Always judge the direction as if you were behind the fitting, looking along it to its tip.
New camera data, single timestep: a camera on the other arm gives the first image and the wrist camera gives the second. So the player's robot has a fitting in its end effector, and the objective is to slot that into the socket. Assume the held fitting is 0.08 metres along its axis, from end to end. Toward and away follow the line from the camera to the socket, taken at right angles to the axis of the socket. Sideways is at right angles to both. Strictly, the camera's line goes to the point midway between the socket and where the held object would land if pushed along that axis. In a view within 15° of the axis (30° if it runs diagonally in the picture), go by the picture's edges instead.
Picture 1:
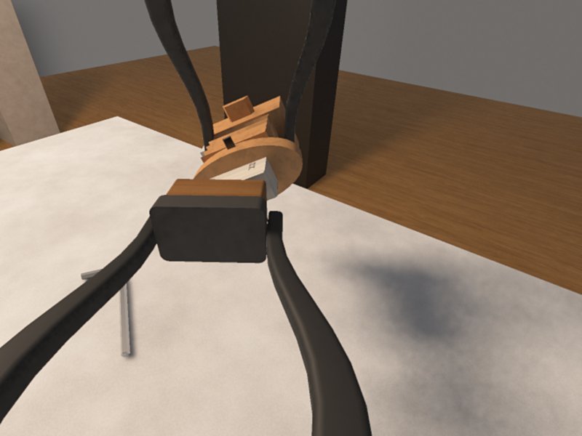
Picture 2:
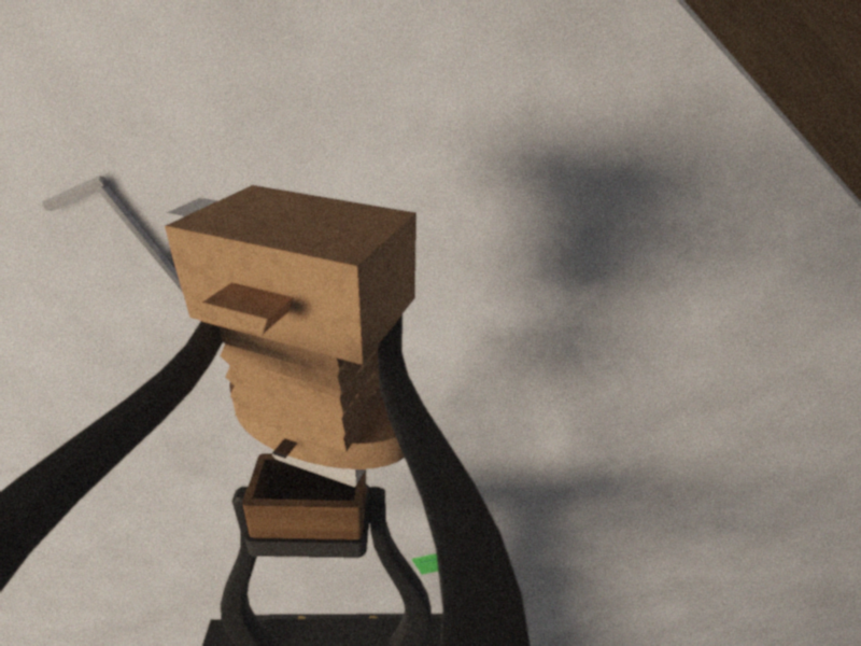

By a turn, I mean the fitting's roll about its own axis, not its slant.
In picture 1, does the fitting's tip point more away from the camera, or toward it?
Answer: toward

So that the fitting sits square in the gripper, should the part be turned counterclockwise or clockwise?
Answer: counterclockwise

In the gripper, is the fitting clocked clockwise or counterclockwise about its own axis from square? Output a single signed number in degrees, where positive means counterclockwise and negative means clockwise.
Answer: -22
